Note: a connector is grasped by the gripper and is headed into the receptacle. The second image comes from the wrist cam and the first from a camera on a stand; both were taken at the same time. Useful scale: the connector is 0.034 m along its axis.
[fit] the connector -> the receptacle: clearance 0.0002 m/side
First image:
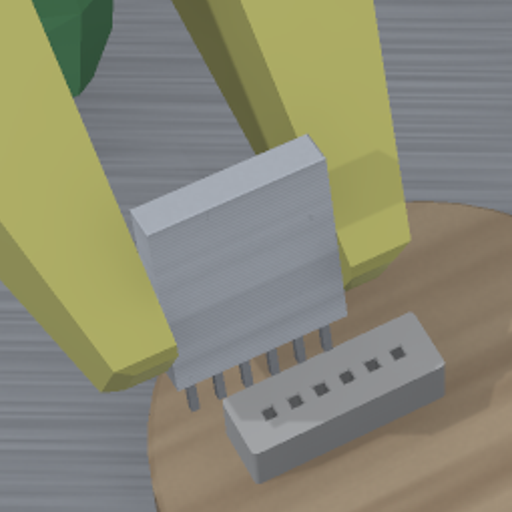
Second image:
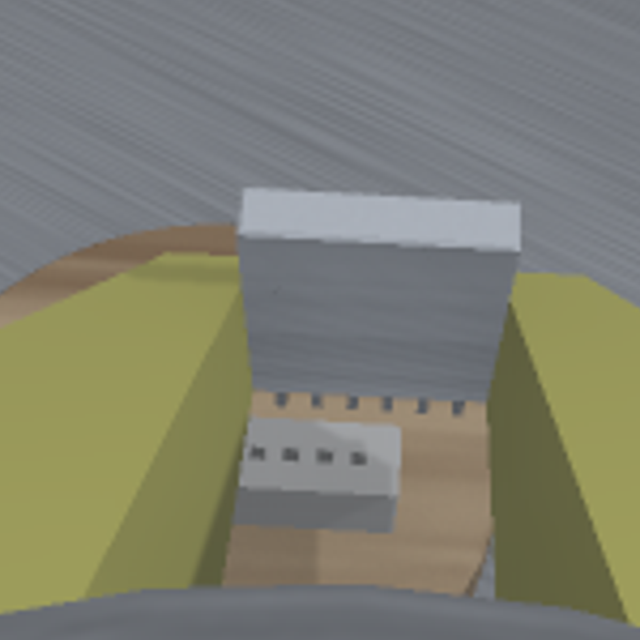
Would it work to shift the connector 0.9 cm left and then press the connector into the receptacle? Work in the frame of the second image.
Not yet. Swing the connector's top 10 degrees to the far side, pivoting on its tip. Then make that move, and guide it straight in.
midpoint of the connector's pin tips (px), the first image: (261, 377)
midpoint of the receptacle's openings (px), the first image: (333, 382)
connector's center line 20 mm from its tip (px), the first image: (242, 265)
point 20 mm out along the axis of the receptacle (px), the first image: (328, 295)
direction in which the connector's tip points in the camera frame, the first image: [0.06, 0.65, 0.76]
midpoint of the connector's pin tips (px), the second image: (369, 406)
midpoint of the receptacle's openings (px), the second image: (274, 452)
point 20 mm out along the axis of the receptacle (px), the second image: (275, 332)
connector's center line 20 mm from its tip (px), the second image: (375, 305)
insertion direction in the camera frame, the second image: [-0.09, 0.67, 0.74]
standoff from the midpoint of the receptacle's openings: 0.9 cm
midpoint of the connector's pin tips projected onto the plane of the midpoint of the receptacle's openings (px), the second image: (364, 457)
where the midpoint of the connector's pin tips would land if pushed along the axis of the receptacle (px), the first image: (265, 415)
